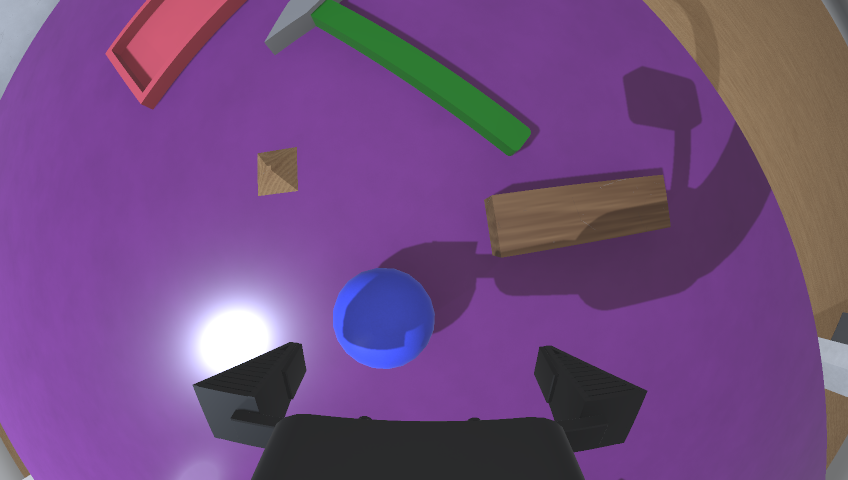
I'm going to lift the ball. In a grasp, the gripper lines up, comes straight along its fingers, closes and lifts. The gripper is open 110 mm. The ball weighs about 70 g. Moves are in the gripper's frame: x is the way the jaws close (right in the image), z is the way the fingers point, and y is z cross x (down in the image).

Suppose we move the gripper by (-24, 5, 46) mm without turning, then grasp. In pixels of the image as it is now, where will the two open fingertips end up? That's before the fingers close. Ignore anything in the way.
(291, 317) and (474, 323)

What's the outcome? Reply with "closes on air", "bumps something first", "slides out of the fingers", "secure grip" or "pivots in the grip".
secure grip

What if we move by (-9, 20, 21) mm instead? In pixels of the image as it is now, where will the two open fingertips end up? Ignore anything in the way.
(305, 364) and (504, 369)

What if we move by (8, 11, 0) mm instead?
(323, 376) and (548, 376)
